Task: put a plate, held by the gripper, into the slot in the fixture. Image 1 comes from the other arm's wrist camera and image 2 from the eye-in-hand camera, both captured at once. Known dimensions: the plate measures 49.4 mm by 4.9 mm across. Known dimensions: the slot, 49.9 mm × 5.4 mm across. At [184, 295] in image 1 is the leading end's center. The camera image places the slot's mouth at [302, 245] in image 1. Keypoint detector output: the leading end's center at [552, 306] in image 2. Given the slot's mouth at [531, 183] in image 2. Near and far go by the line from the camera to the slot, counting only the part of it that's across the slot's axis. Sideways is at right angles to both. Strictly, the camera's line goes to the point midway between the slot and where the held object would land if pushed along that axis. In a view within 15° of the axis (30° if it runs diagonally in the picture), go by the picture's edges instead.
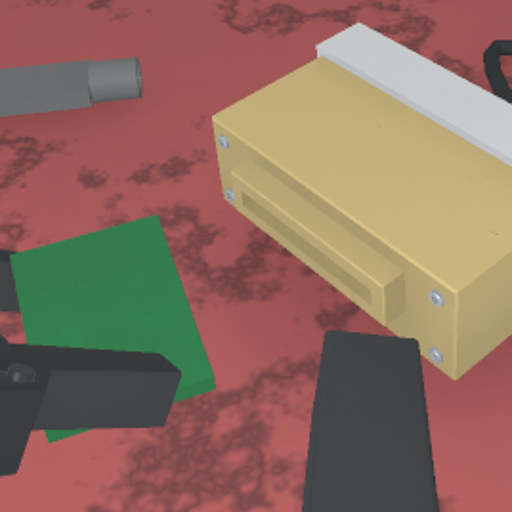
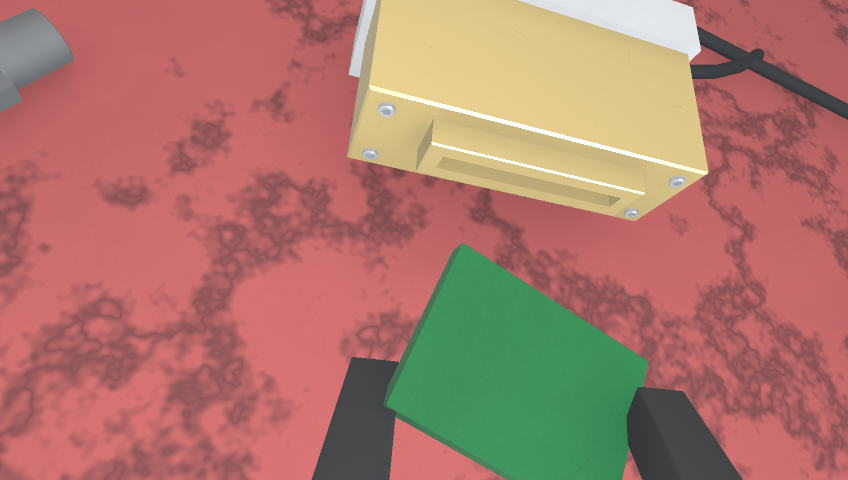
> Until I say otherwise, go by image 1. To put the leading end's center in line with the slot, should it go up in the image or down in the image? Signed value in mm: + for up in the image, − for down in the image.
-5.3
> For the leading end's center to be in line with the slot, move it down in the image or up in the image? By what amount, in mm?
5.3 mm down
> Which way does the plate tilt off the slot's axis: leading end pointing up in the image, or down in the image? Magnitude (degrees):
16° down
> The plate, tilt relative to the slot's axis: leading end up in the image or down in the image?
Down
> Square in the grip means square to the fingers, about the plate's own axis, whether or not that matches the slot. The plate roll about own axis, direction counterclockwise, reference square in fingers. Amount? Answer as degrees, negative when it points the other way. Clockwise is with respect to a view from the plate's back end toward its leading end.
-19
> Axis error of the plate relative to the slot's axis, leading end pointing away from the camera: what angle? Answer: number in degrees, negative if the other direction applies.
-13
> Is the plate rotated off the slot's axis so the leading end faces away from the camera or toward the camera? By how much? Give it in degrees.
13° toward
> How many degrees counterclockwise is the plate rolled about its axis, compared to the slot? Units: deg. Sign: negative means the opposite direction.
-6
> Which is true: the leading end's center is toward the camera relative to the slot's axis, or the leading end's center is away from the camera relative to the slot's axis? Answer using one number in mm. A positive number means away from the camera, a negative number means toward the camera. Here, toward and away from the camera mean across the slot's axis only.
-6.8
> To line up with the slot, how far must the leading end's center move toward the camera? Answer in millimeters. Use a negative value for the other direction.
-6.8
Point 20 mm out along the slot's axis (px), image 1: [240, 286]
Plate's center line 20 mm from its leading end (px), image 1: [99, 321]
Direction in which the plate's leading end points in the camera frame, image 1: [0.94, -0.24, 0.26]
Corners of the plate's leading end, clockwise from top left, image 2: [453, 249], [463, 242], [648, 360], [633, 364]
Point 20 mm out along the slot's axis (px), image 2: [532, 254]
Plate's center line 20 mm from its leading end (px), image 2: [523, 390]
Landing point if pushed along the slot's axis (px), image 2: [548, 166]
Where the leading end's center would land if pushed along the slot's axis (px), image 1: [301, 220]
